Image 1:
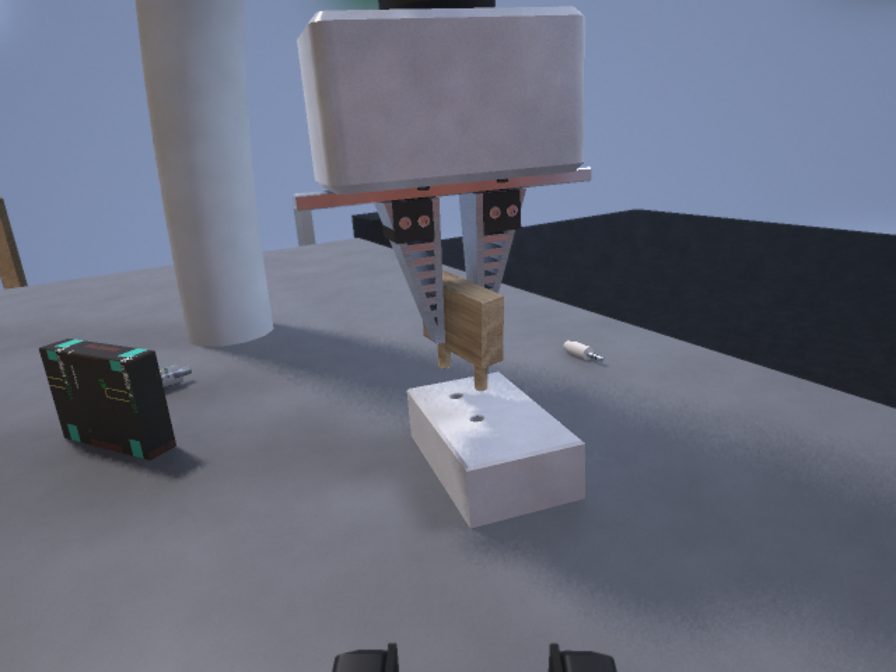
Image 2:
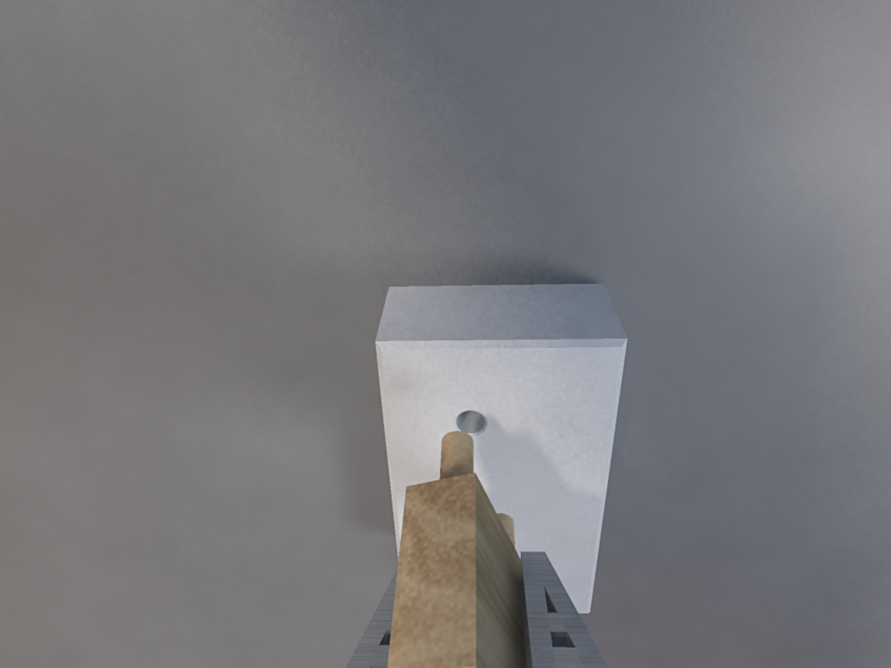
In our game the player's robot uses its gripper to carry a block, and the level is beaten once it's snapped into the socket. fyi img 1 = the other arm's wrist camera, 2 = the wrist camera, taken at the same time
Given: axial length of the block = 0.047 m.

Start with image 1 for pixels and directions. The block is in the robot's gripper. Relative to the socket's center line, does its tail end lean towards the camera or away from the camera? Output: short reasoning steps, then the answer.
If it were straight, the block would be seen about 68° from end-on
It's seen about 60° from end-on
Its tail end leans 68 - 60 = 8° towards the camera, so its leading end points away from the camera
Final answer: towards
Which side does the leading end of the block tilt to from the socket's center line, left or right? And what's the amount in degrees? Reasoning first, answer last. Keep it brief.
Leading end at [462, 376]
30 mm back along its center line: [461, 320]
If it were straight, that would be at [458, 317]
The difference has a component of 2.5 px right
At about 2.16 px/mm, that's 2.5 / 2.16 = 1.2 mm
Its tail end leans asin(1.2 / 30) = 2° that way, so its leading end points left
Final answer: left, 2°
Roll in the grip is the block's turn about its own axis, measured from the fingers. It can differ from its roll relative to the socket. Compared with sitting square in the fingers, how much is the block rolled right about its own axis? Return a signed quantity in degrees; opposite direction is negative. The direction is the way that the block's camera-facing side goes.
18
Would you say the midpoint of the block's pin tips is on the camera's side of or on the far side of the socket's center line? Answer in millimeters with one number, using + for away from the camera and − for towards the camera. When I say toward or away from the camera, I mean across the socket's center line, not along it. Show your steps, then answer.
Image 1: leading end at [462, 376], socket at [465, 406]
Image 2: leading end at [479, 482], socket at [471, 470]
Let g be the gap along the axis, d the offset away from image 1's camera, and s the offset to the right in image 1
s ≈ -0.8 mm
In image 1 it looks 14.3 mm out along the axis: 0.91 g + 0.42 d = 14.3
In image 2 it looks 2.4 mm out along the axis: 0.68 g - 0.69 d + 0.23 s = 2.4
Solving: g = 12.0 mm, d = 8.1 mm
Final answer: 8.1
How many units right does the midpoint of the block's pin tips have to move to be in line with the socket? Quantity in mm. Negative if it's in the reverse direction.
0.8
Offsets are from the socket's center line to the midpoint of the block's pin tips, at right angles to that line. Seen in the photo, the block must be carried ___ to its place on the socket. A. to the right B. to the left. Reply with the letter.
A
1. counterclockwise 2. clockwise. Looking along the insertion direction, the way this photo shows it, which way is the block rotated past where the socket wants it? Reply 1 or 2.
1
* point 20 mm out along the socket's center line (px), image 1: [463, 367]
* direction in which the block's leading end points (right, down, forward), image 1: [0.03, 0.90, 0.44]
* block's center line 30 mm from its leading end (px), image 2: [481, 622]
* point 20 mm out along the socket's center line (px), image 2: [471, 538]
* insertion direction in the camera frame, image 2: [0.03, -0.51, 0.86]
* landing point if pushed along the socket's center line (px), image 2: [479, 444]
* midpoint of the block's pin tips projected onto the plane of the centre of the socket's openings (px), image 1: [463, 399]
